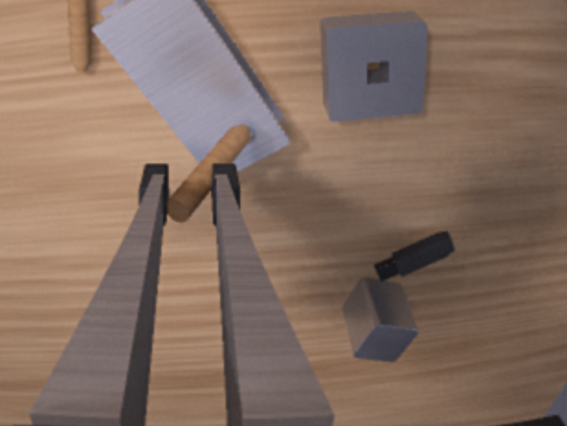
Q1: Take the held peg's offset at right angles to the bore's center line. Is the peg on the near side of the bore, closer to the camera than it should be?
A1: Yes

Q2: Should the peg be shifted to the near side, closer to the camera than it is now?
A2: No

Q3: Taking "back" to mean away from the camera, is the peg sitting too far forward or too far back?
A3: too far forward

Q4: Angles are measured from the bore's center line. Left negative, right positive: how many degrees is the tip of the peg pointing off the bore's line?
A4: 26.8°

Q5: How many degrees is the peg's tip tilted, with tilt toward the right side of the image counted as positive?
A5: 26.8°
